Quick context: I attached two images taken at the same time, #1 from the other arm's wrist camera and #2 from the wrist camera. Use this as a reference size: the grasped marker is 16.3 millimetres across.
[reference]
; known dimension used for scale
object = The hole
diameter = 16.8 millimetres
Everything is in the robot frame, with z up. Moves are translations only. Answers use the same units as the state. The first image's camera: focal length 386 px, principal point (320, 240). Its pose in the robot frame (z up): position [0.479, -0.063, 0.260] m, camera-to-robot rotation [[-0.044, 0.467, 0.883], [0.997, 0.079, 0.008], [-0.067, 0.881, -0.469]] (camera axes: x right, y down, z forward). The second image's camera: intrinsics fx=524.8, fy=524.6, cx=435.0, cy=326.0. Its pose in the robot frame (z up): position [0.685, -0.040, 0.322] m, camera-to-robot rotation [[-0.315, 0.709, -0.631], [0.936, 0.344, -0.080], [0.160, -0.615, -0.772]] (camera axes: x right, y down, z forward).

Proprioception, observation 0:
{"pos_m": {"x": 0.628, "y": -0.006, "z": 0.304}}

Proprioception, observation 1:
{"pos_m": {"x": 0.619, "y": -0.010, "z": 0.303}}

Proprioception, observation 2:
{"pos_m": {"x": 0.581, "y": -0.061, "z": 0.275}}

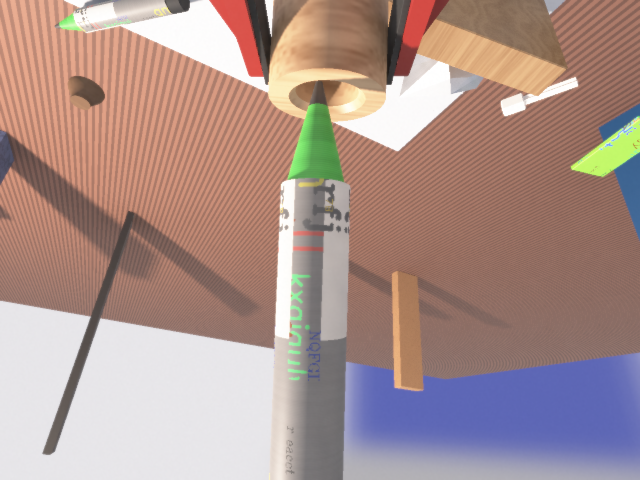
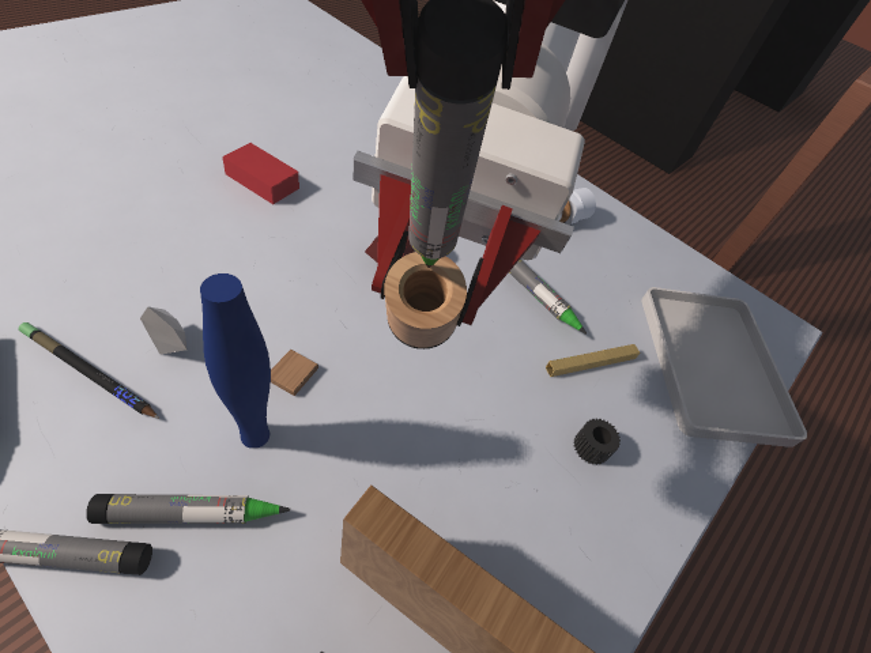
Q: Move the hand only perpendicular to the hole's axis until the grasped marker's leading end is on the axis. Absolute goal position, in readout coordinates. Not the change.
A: {"x": 0.589, "y": -0.059, "z": 0.271}
